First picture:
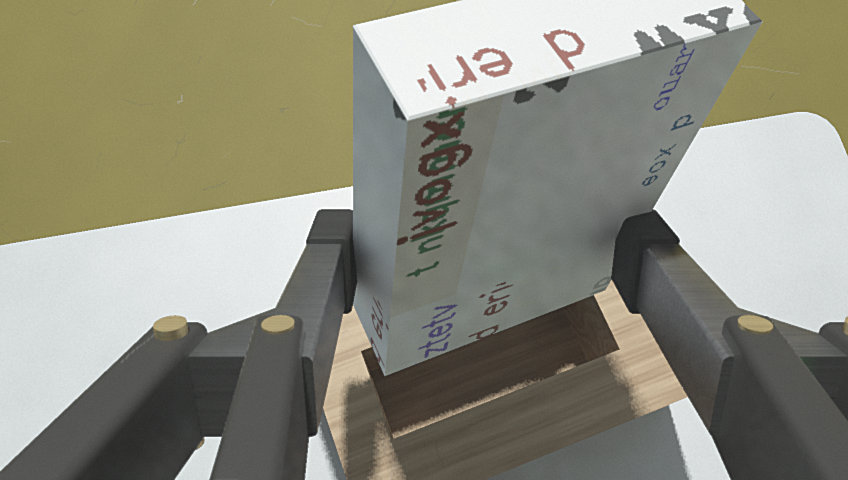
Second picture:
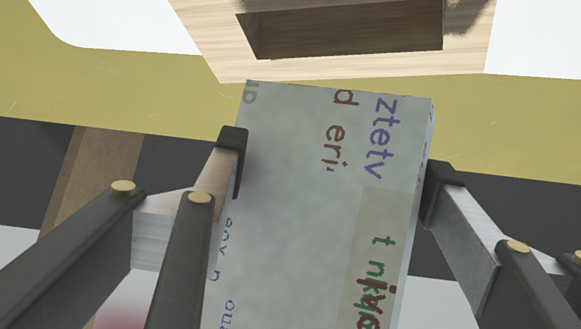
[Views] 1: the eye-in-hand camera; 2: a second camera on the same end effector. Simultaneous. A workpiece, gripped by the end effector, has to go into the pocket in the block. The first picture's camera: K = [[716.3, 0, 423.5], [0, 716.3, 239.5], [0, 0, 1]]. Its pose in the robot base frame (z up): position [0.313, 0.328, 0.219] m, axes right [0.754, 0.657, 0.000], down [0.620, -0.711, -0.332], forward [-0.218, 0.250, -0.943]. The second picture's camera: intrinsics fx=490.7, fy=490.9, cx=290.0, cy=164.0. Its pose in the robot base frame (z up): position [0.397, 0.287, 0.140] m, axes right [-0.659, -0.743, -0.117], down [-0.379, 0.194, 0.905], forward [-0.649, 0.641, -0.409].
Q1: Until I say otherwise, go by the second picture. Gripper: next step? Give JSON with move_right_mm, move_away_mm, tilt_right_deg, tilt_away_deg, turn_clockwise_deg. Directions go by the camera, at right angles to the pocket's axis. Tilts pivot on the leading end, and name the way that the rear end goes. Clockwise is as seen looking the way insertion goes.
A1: {"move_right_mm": -1.8, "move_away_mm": -9.1, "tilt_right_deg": 7, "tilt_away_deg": -14, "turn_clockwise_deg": 3}
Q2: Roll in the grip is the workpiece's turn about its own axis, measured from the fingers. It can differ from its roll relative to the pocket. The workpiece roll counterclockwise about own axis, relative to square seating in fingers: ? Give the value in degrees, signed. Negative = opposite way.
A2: 24
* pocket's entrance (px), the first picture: (490,350)
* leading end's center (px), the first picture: (482,298)
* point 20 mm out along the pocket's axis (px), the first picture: (498,333)
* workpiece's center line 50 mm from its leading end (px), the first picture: (523,160)
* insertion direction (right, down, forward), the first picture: [0.00, 0.33, 0.94]
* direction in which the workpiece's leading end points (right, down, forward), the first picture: [-0.08, 0.55, 0.83]
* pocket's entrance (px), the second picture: (340,32)
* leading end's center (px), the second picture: (339,99)
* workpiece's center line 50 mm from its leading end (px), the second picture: (304,258)
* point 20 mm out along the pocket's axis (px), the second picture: (334,86)
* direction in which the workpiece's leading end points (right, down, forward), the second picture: [0.22, -0.96, 0.17]
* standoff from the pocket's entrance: 18.4 mm
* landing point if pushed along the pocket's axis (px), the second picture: (344,51)
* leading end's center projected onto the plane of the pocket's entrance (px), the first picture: (476,316)
